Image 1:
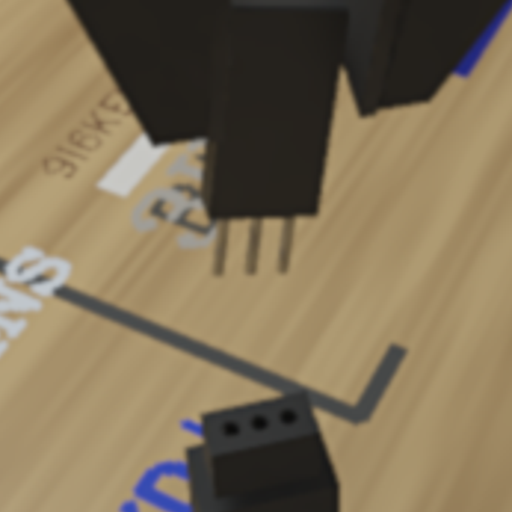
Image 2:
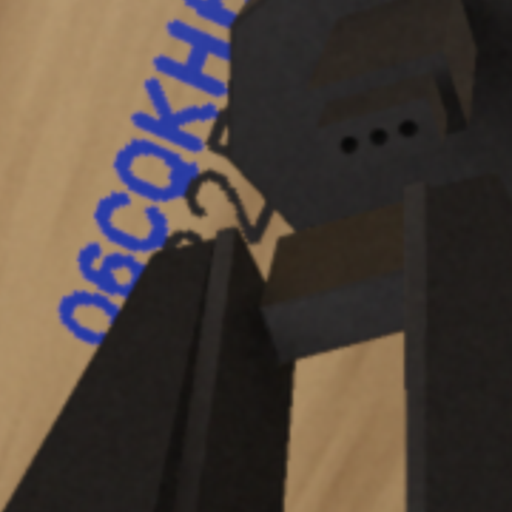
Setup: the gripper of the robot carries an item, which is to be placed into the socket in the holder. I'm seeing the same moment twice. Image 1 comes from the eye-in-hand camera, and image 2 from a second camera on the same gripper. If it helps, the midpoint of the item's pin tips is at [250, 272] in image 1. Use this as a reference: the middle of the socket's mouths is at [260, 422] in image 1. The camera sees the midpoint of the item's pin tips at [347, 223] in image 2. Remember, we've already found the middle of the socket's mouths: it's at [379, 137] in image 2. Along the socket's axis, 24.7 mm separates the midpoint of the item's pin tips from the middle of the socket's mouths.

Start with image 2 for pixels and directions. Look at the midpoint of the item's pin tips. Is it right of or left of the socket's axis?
left
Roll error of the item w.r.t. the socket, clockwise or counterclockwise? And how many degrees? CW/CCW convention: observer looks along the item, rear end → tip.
clockwise, 1.7°
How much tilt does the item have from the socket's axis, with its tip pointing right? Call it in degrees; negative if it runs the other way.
-3.2
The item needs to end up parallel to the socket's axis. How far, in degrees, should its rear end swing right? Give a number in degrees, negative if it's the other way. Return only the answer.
-3.2
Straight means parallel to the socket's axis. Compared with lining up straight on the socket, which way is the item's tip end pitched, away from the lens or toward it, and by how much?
Away from the lens, 14.5°
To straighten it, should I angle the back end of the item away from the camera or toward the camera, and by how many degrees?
Away from the camera, 14.5 degrees
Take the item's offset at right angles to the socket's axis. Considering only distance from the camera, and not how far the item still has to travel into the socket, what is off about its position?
It is too close to the camera
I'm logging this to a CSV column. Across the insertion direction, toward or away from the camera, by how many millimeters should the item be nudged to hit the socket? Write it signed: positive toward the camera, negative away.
-1
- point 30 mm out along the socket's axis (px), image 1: [254, 244]
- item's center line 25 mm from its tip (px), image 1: [277, 57]
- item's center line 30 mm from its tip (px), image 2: [345, 312]
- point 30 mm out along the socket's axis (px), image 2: [347, 258]
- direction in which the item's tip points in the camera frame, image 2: [0.09, -0.19, 0.98]
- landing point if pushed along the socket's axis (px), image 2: [373, 129]
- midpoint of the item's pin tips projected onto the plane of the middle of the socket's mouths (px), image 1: [255, 415]
